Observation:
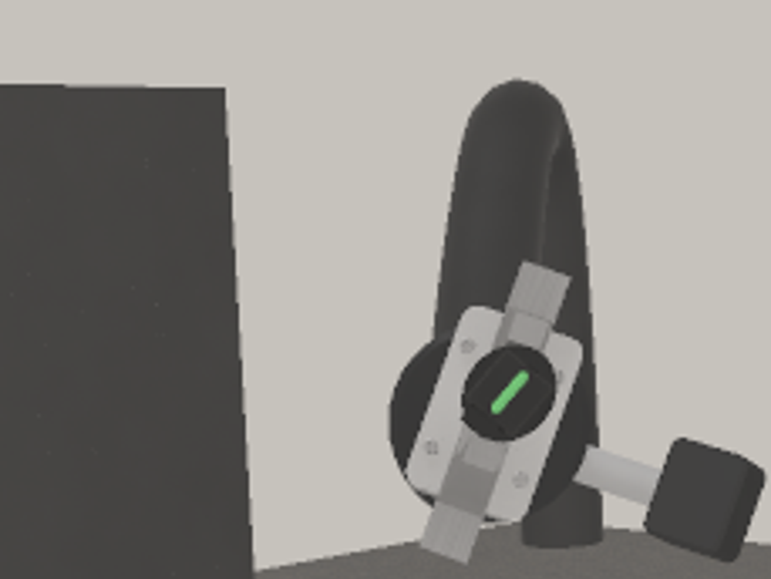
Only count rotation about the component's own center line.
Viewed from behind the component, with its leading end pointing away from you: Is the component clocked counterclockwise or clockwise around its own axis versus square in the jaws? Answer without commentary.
counterclockwise
